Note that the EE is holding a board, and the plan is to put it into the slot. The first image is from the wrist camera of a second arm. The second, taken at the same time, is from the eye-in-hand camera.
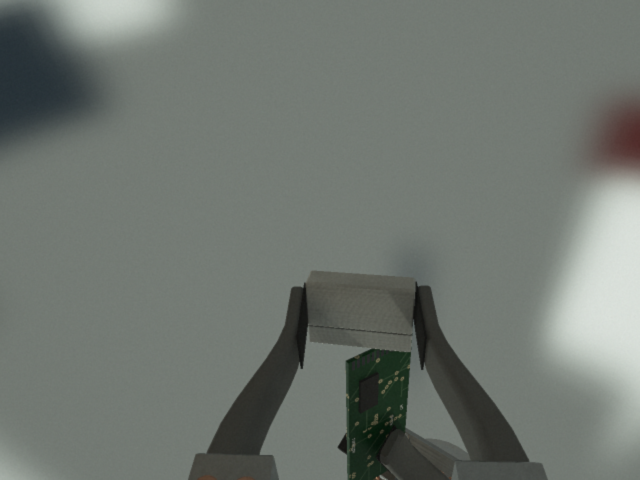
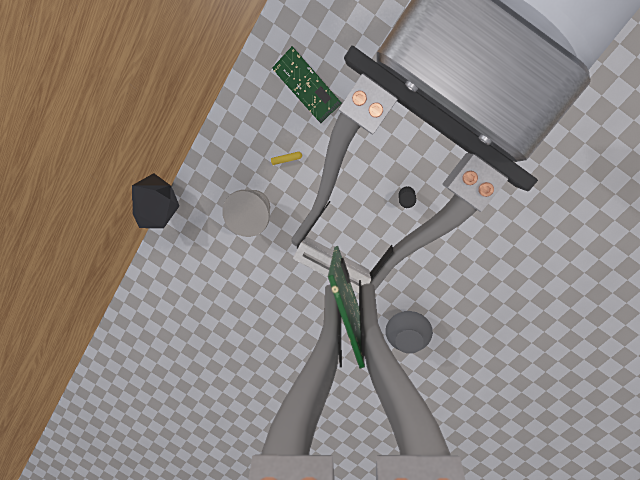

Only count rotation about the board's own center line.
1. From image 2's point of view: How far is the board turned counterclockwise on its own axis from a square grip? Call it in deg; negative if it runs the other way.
+17

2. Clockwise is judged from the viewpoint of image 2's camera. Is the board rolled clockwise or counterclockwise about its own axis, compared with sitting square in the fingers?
Counterclockwise

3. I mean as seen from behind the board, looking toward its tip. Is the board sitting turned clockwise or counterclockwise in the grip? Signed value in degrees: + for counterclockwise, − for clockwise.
+17

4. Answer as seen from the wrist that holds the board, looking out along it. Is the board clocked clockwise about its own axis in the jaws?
No

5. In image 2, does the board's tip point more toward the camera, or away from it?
Away
